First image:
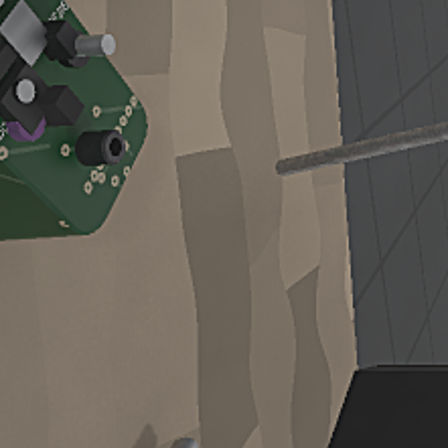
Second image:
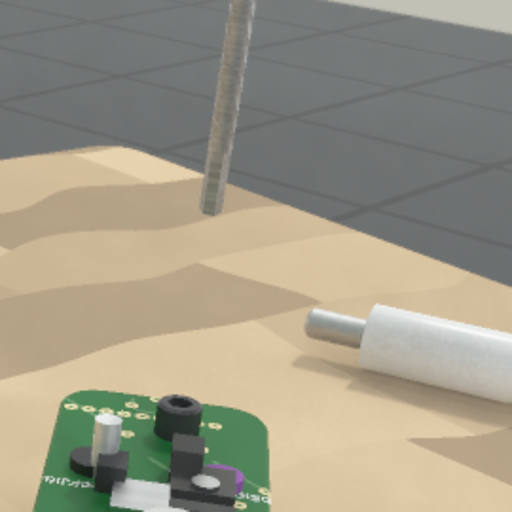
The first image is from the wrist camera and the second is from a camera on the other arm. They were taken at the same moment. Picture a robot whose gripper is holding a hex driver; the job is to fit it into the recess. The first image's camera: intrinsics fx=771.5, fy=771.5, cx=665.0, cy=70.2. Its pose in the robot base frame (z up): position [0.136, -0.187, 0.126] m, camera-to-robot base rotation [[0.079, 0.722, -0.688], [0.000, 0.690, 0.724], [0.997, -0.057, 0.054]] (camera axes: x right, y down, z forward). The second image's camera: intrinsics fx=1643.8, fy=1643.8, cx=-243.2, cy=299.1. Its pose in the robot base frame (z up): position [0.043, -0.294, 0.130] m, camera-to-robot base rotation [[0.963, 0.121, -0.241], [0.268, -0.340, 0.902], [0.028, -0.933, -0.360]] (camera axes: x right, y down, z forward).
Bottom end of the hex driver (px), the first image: (280, 168)
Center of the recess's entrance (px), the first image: (115, 147)
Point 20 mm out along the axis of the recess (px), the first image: (234, 139)
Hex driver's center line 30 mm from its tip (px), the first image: (431, 134)
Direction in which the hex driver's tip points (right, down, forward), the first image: [-0.97, 0.22, 0.14]
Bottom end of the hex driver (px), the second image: (210, 211)
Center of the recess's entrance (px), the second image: (180, 402)
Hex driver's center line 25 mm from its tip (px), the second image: (236, 45)
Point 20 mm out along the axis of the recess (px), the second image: (198, 265)
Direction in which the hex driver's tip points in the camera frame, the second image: [0.03, 0.81, 0.58]
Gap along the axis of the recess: 25.2 mm
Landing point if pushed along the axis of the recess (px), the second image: (187, 381)
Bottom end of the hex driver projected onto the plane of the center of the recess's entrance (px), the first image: (136, 177)
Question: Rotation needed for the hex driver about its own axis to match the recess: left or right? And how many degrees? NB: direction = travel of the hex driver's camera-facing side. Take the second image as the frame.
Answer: Unclear from this view: probably between 5.0° right and 38.0° right. A closer look or another angle would help.
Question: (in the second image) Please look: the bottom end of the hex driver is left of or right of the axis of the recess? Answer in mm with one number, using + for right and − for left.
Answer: 0.6
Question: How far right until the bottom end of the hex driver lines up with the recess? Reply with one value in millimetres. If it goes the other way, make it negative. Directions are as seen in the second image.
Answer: -0.6
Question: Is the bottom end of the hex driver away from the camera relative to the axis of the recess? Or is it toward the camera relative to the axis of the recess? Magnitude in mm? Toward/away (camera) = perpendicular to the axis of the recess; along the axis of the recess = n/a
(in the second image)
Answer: Away, 8.0 mm
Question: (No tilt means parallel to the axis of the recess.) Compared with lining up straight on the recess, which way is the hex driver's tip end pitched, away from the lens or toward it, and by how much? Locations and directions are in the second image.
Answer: Away from the lens, 14.7°
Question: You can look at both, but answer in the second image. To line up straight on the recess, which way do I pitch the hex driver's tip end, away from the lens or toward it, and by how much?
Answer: Toward the lens, 14.7°
